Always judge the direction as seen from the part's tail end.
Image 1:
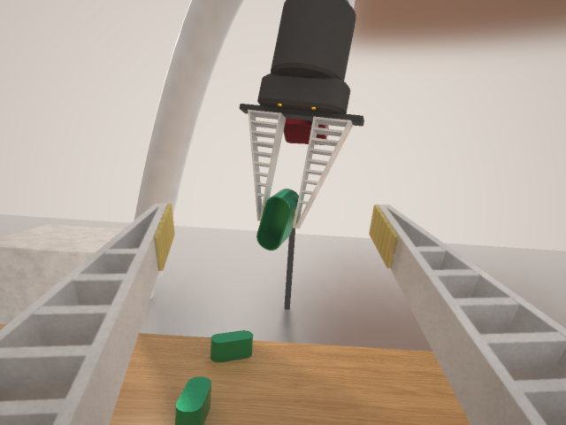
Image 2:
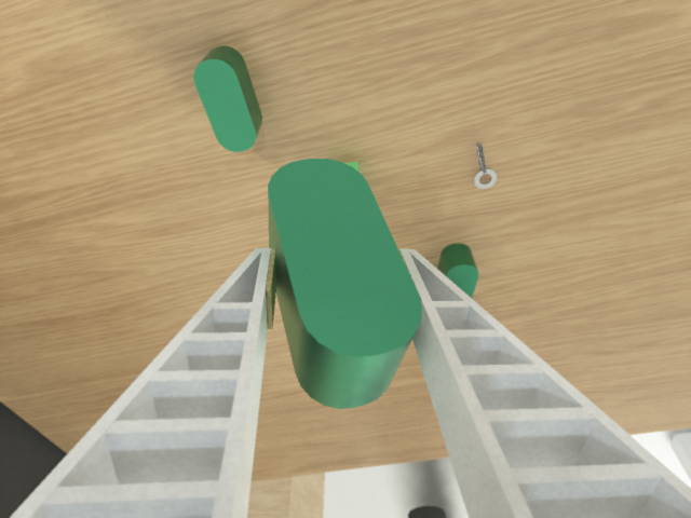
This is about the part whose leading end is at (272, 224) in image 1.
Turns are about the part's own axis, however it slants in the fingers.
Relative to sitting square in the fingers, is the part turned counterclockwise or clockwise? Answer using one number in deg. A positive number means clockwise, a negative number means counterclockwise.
-13.3
